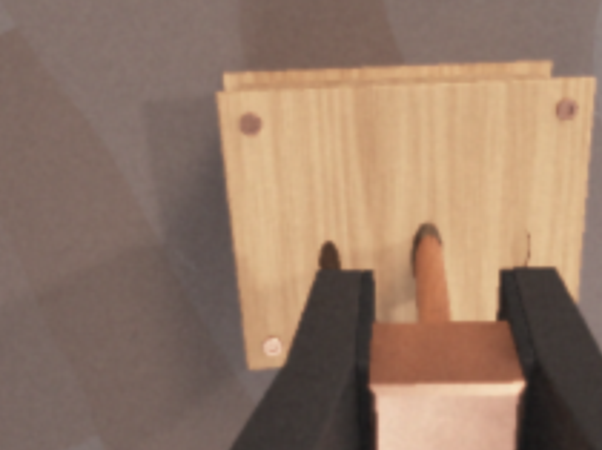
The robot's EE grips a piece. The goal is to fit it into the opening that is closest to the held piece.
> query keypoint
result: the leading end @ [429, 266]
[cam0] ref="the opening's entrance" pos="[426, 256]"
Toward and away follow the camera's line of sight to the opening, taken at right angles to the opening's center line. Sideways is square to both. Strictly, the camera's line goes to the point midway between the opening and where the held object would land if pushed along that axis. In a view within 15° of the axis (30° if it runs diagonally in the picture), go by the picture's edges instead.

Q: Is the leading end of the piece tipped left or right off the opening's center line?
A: Right
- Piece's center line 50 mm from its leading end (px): [441, 404]
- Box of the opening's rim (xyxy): [411, 223, 441, 288]
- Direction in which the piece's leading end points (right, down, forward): [-0.01, -0.44, 0.90]
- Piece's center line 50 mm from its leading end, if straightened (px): [496, 392]
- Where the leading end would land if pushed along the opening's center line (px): [426, 262]
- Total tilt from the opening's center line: 9°
